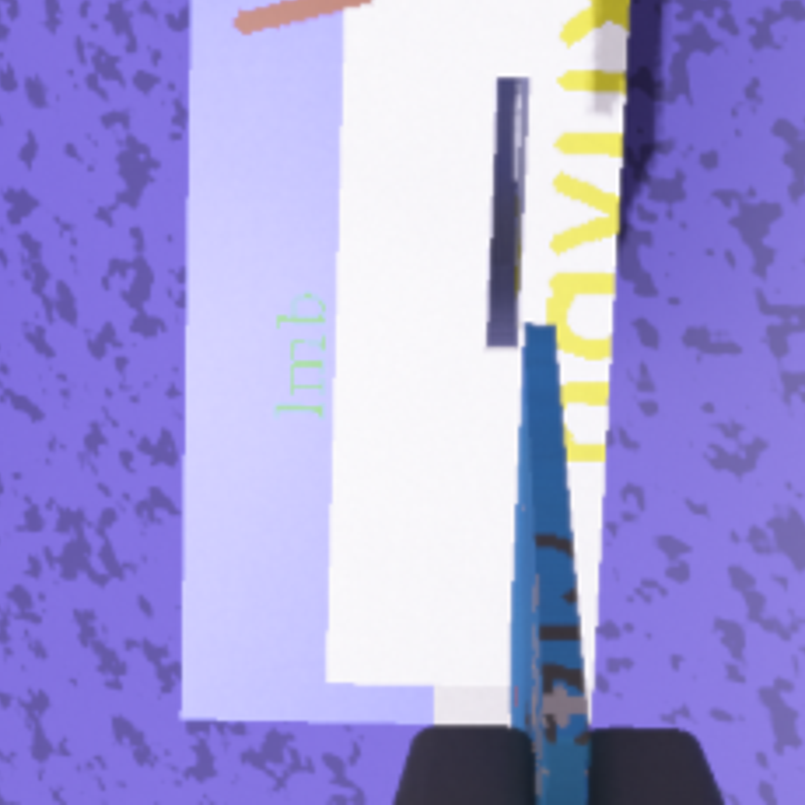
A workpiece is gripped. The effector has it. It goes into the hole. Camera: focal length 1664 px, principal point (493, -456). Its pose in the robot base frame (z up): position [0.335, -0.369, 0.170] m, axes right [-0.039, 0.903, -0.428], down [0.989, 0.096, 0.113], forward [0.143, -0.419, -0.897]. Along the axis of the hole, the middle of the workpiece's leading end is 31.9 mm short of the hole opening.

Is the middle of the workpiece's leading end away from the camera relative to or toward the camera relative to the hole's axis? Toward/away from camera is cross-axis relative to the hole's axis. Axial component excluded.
Away

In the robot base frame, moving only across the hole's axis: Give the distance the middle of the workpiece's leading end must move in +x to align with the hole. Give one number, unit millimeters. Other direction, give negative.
-0.8

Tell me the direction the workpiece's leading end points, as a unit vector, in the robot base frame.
[0.01, -0.44, -0.90]

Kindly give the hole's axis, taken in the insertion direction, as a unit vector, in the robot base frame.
[0.00, -0.44, -0.90]

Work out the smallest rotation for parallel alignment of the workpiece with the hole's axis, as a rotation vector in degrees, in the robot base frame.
[0, 0, 0]

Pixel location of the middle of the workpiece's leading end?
(531, 490)

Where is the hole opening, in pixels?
(508, 215)

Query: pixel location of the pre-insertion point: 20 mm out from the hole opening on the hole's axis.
(515, 364)

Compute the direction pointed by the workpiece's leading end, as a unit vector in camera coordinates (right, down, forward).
[-0.01, -0.14, 0.99]

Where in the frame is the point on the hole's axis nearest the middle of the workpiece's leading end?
(521, 478)

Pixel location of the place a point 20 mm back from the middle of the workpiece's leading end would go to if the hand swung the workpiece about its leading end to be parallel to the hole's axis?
(546, 751)

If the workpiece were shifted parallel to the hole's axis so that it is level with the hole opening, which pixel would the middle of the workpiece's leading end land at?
(516, 224)
